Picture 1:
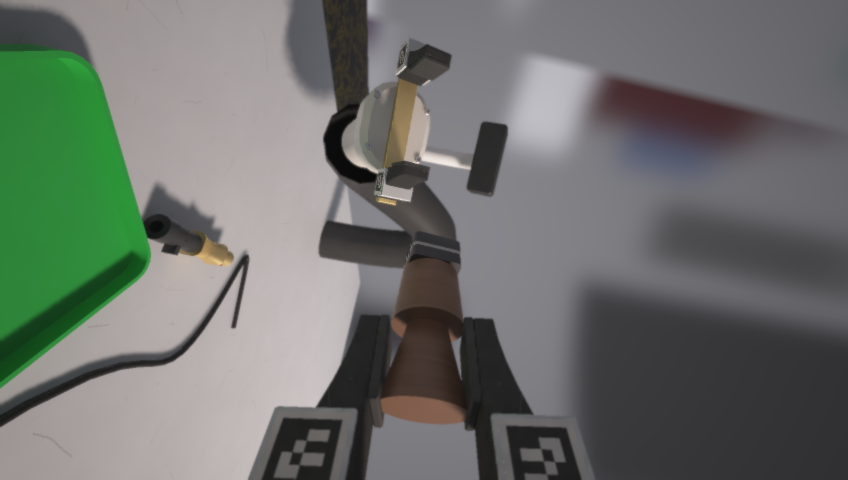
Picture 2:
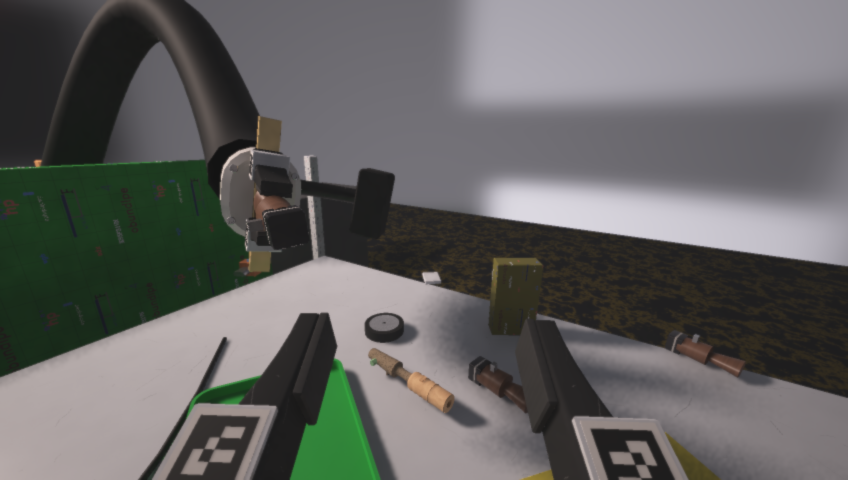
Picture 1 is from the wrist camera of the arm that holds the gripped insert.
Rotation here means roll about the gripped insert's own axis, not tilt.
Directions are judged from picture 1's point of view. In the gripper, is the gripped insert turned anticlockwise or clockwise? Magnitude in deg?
Clockwise, 15 degrees

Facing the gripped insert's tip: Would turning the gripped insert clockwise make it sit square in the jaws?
Yes

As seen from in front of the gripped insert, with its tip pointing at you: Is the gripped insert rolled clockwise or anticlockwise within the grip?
Anticlockwise

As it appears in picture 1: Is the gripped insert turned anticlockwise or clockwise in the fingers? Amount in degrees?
Clockwise, 15 degrees
